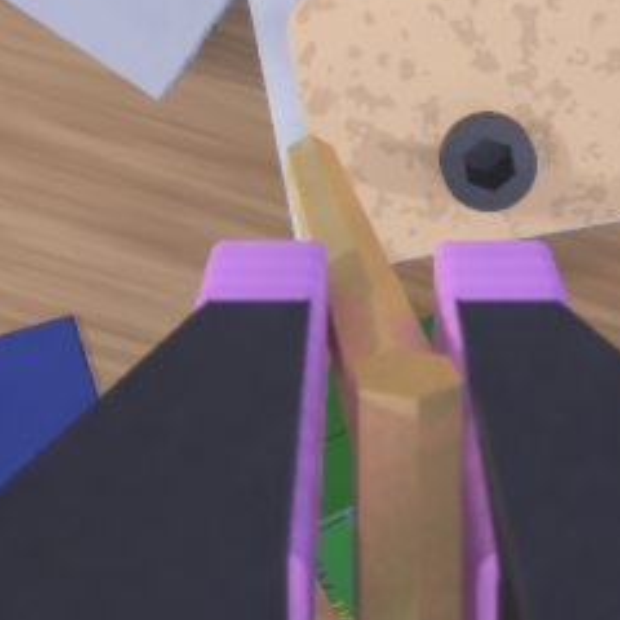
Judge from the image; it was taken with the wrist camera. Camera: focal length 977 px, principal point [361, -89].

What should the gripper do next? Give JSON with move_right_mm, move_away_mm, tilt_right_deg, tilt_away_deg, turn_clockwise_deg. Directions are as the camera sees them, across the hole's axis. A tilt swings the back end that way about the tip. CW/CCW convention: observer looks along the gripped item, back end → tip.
{"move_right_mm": 25.1, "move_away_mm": 4.6, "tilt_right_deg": -8, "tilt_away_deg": 4, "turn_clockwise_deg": -11}
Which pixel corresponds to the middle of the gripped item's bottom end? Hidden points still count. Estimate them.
[309, 159]
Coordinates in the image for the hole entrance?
[489, 164]
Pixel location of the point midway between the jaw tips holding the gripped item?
[380, 307]
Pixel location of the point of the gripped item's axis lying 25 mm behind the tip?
[327, 208]
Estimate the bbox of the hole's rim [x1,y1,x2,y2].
[463, 138, 515, 191]
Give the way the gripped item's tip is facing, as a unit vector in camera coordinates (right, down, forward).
[-0.13, 0.03, 0.99]
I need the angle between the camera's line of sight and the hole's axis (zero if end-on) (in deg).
19 deg
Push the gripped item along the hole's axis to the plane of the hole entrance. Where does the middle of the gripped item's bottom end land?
[310, 155]
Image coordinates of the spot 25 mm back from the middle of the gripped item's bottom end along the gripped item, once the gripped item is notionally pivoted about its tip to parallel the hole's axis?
[298, 226]
